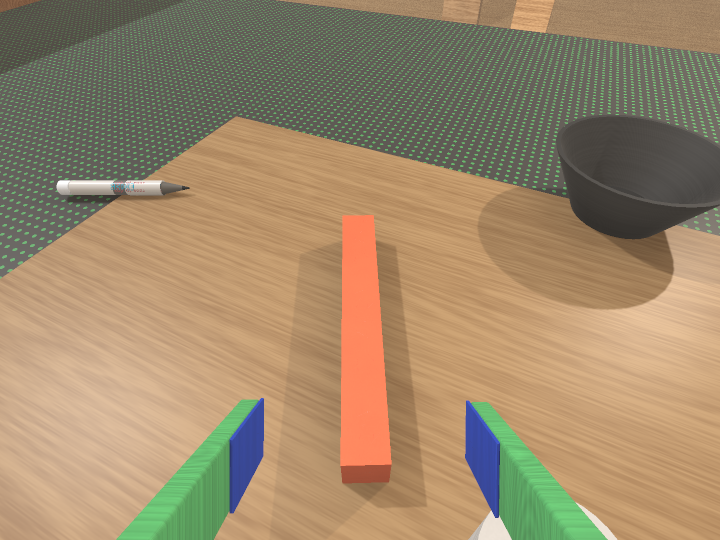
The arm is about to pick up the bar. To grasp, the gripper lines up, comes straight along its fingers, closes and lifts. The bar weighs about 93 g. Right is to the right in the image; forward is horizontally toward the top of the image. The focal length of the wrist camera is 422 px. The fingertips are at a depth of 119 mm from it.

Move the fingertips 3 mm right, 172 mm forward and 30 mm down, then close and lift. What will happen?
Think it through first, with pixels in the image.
Open fingertips: (320, 174) and (412, 174)
Their height above the table: 79 mm
Way in: clear.
Between the pads: nothing. They close 68 mm to the side of it.
Answer: The fingers miss it, and close on air.
